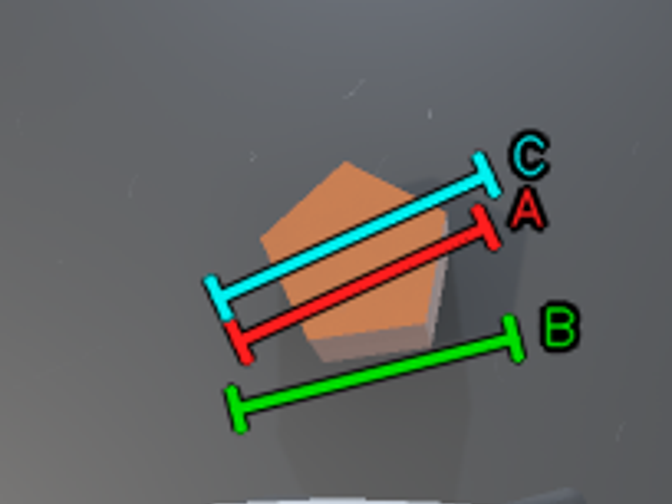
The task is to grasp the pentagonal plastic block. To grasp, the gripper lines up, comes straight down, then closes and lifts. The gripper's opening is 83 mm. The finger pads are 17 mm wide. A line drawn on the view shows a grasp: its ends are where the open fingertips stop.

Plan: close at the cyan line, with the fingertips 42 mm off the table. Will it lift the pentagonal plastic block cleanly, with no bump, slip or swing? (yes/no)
no
